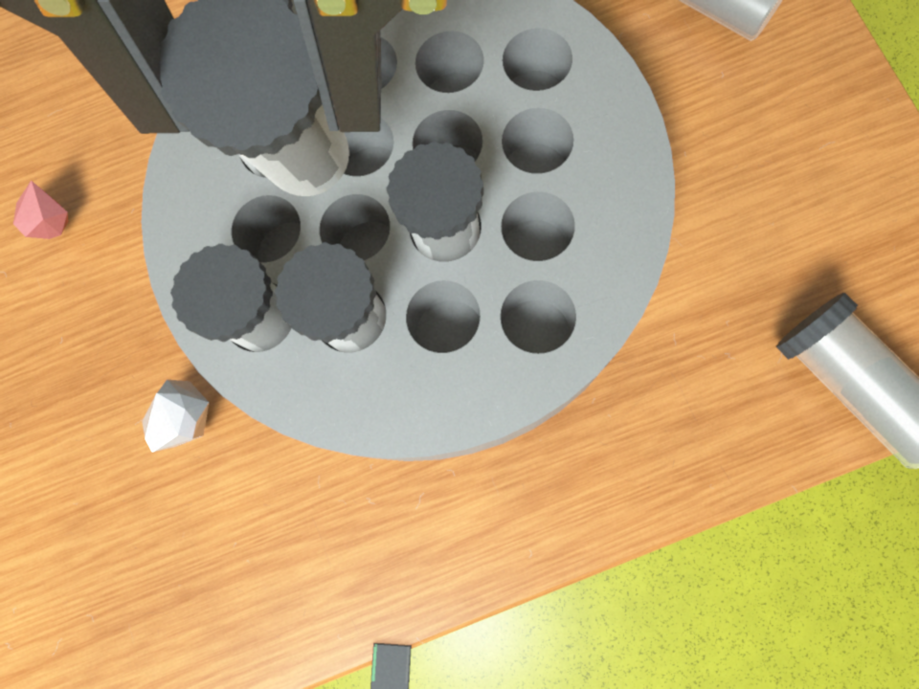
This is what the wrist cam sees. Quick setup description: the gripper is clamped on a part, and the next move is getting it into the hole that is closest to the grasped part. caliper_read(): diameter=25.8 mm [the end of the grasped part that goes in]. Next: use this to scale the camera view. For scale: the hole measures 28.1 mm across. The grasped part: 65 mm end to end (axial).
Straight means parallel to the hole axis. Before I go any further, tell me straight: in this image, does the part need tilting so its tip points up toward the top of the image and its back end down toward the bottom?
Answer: No

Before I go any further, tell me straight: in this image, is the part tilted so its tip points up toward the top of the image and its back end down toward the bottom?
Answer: Yes

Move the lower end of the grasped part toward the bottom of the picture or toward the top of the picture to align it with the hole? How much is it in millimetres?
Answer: Up, 0.9 mm

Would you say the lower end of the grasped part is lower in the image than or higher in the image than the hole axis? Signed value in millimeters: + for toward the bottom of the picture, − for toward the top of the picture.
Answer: +0.9

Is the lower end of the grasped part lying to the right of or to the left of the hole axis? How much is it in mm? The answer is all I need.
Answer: 0.0 mm

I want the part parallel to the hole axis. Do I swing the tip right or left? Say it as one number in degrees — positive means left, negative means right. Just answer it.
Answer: -5.7

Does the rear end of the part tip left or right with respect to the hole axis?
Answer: Right

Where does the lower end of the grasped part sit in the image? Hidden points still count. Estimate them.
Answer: [305, 153]

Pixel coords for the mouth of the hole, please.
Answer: [354, 227]

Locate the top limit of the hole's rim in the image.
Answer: [355, 194]

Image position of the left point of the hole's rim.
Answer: [319, 228]

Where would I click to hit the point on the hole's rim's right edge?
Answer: [390, 226]

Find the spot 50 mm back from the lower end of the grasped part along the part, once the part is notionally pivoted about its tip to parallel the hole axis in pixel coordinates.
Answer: [238, 47]

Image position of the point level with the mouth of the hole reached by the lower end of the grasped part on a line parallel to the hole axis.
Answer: [354, 230]
